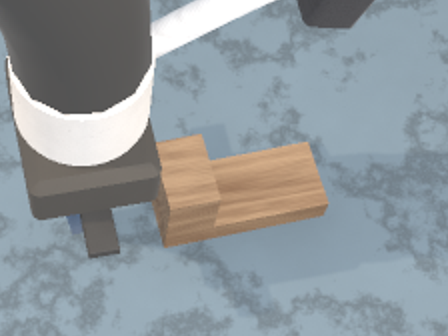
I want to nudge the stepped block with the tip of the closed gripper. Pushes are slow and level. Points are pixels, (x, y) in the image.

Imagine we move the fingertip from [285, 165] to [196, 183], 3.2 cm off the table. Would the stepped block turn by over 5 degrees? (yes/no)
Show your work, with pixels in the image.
In the image, it goes mostly left.
The center of mass is at [216, 191]. Projected to the push's height, it's at [220, 178].
The push's line passes through the center of mass.
Pushing left, through the center of mass, slides it with almost no turn.
Answer: no
